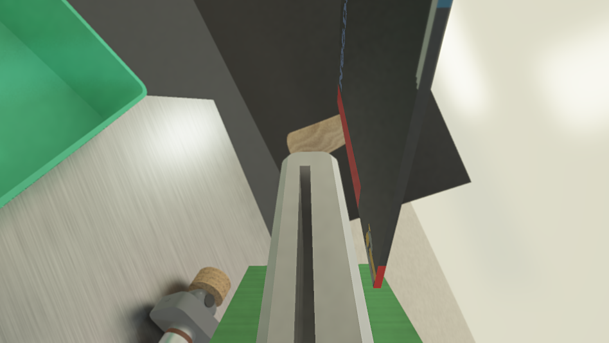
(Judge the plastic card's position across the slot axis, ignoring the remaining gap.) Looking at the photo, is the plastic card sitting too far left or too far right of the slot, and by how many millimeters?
Too far right, 9.1 mm
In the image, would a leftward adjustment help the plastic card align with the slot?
Yes
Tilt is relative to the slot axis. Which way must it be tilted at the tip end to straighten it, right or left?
right
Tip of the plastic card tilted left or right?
Left
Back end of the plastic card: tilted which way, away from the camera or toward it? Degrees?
Toward the camera, 10°
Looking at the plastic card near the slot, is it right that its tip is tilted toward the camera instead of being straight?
No
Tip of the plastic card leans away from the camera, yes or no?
Yes
